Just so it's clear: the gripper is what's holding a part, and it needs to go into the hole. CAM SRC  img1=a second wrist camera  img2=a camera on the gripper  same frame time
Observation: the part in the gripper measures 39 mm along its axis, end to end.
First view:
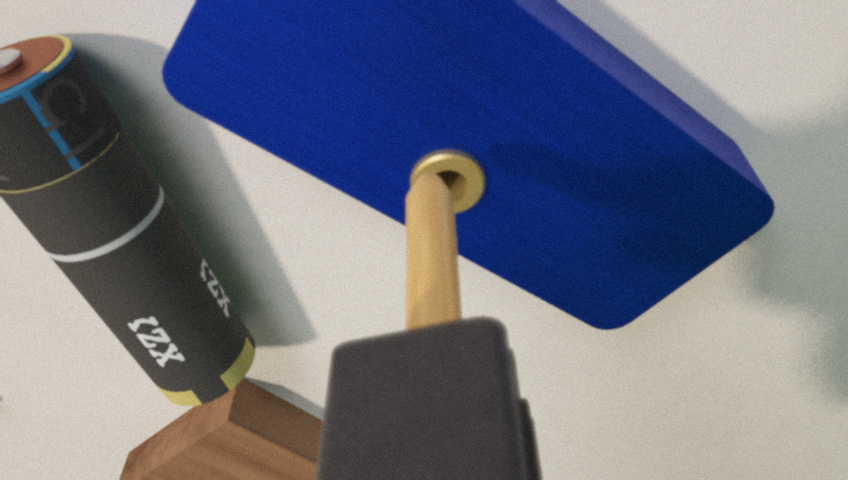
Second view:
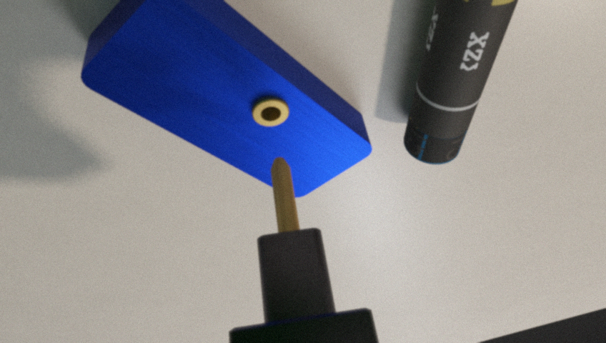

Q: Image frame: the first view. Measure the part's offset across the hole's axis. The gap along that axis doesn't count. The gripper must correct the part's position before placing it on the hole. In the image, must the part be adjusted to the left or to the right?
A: To the right

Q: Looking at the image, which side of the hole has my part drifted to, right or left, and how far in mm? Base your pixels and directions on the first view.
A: Left, 2.6 mm

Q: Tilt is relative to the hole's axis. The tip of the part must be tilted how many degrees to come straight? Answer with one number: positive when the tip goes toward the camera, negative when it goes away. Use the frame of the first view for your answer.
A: -2°

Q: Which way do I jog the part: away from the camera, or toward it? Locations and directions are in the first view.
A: away

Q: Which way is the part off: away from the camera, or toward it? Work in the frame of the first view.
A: toward

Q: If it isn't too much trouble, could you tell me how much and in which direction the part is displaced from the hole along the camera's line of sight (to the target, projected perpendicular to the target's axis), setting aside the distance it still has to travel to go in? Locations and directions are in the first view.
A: 9.1 mm toward the camera
